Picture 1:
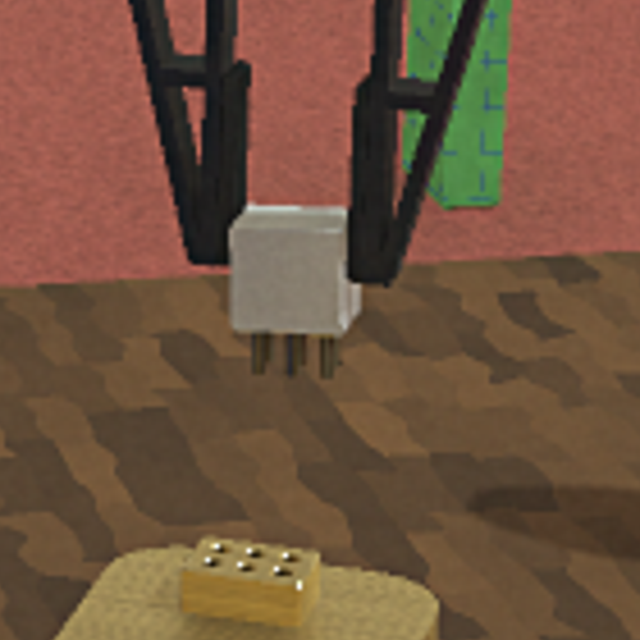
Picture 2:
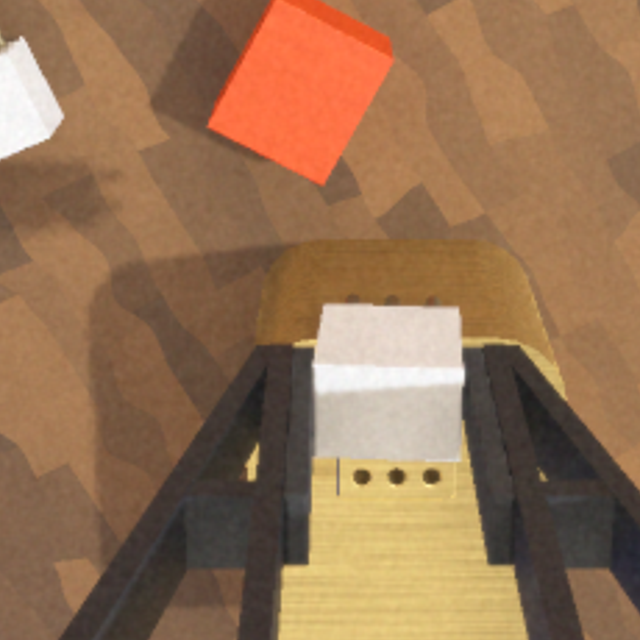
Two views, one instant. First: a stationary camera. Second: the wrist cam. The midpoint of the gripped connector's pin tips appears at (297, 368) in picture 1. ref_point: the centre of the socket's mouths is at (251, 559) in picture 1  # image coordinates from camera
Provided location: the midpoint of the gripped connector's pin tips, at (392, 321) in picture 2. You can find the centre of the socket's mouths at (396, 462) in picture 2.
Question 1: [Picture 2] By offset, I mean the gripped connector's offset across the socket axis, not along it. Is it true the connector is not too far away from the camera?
Yes

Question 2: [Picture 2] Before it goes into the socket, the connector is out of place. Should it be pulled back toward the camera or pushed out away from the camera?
Pushed out

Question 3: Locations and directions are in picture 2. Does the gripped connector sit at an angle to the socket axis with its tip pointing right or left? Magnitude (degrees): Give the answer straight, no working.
3.7 degrees right

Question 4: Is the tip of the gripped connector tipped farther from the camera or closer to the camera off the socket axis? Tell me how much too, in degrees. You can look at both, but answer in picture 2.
0.5 degrees farther

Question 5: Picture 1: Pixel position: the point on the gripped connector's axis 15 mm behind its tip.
(294, 270)

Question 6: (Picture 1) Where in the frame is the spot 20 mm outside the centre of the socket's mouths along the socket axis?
(257, 425)

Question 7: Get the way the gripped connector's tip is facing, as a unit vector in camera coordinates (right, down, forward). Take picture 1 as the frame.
[0.04, 0.96, 0.28]

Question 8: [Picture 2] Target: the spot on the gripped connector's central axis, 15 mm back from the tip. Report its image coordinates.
(389, 379)

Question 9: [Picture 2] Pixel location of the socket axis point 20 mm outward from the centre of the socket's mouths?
(403, 548)

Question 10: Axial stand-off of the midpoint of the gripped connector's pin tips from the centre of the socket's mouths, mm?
17.4 mm

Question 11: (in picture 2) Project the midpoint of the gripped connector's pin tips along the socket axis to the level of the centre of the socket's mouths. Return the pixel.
(387, 265)

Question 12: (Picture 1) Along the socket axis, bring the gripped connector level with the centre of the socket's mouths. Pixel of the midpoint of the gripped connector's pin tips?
(292, 480)
